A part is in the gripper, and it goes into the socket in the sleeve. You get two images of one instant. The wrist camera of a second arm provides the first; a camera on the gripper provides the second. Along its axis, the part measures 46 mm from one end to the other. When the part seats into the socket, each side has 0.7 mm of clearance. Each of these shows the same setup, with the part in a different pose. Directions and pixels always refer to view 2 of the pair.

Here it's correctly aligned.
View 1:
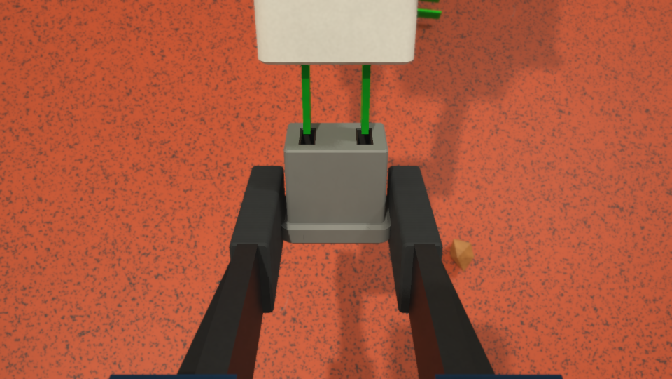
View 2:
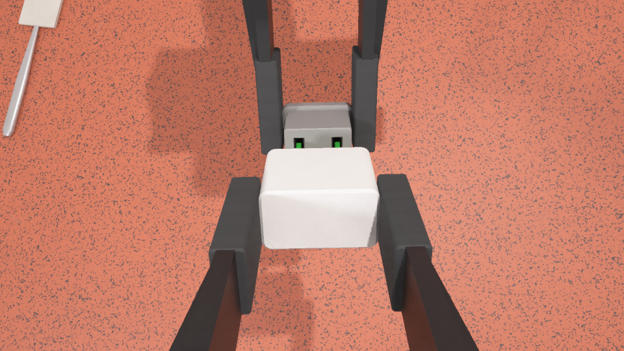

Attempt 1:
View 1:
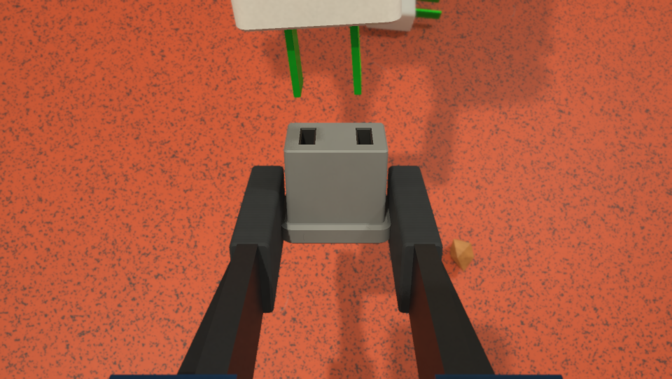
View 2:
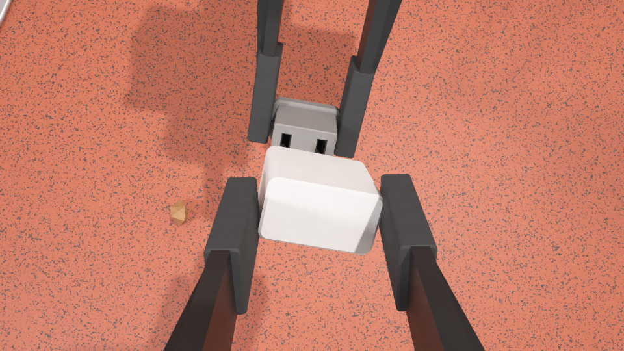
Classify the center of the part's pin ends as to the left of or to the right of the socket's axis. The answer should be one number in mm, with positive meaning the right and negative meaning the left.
1.7
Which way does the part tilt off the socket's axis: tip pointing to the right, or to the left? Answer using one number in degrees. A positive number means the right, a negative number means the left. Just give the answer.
-6
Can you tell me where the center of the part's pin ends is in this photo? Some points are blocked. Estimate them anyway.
[306, 161]
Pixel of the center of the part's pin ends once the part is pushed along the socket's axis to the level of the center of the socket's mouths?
[307, 146]

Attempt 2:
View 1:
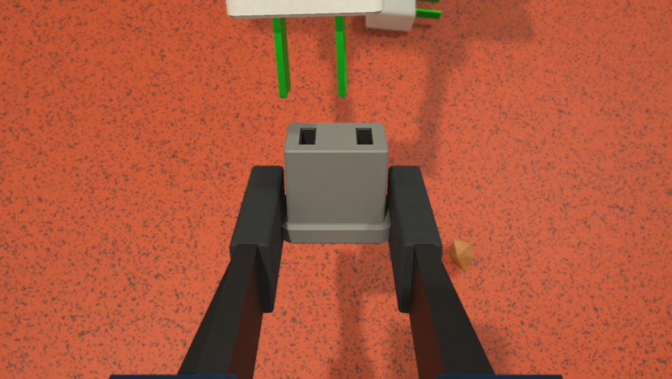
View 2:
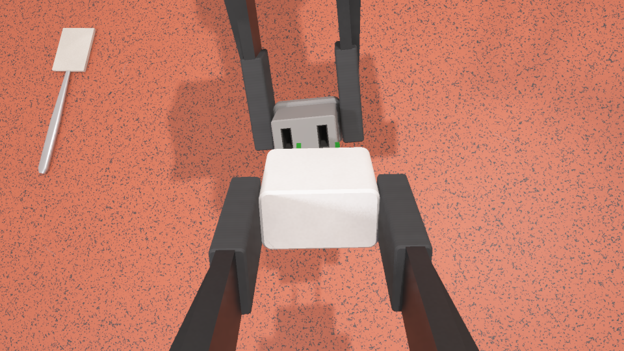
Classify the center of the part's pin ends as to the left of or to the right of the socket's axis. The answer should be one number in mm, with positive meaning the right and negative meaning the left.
5.2
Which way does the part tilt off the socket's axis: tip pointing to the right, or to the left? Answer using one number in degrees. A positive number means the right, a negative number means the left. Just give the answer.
-4
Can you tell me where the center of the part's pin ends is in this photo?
[318, 150]
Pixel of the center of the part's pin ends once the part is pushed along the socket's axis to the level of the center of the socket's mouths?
[319, 142]

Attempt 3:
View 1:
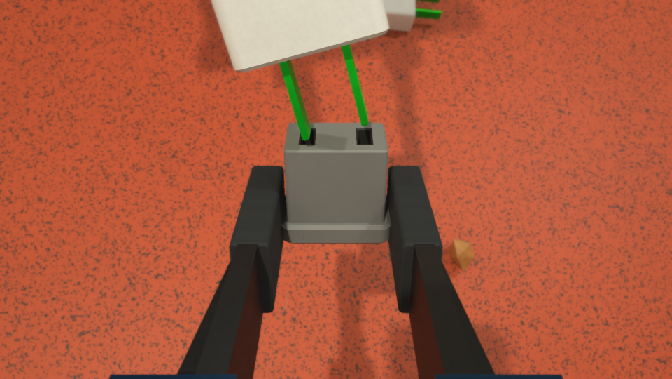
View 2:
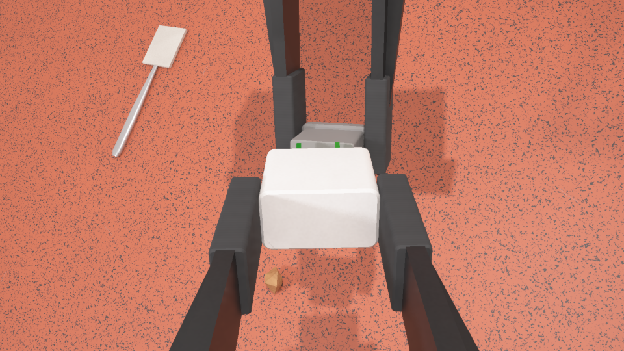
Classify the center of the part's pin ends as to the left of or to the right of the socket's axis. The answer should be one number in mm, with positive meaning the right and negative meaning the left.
-0.1
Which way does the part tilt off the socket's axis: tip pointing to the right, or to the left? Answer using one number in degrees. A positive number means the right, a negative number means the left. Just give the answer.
-15
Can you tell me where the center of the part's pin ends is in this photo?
[318, 150]
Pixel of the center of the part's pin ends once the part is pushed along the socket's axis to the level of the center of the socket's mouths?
[321, 147]
